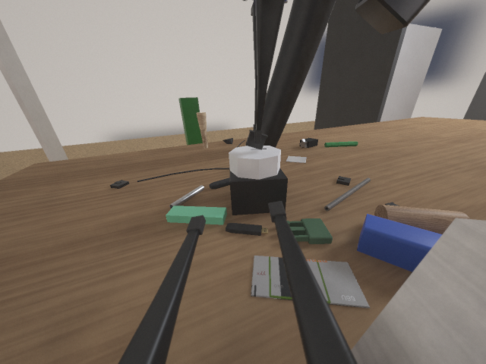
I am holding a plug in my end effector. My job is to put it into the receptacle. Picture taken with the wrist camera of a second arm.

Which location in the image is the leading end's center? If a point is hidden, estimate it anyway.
(253, 146)
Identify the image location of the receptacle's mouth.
(258, 149)
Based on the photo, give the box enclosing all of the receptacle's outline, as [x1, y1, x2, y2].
[250, 148, 267, 150]
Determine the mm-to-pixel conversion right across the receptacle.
0.8
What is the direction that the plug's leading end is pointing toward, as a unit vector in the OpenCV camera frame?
[-0.31, 0.79, 0.52]
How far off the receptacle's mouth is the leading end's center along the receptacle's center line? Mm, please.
6 mm
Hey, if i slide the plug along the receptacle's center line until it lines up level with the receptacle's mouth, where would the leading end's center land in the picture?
(253, 151)
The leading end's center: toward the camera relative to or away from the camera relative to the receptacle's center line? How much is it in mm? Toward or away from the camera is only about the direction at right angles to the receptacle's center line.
Unclear from this view: probably between 20 mm toward and 1 mm away. A closer look or another angle would help.
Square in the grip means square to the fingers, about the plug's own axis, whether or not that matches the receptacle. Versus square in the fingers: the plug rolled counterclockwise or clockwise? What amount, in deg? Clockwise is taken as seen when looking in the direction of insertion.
Unclear from this view: somewhere between 15 degrees clockwise and 13 degrees counterclockwise. I'd look again from closer, or from another side.
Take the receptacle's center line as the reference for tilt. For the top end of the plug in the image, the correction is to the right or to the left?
left
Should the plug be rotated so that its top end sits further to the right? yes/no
no
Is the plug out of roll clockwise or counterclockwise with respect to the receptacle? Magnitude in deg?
Unclear from this view: probably between 3 degrees clockwise and 25 degrees counterclockwise. I'd look again from closer, or from another side.
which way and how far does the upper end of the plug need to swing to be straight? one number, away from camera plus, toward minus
+6°
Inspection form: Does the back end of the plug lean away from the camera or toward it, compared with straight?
The back end leans 6° toward the camera.
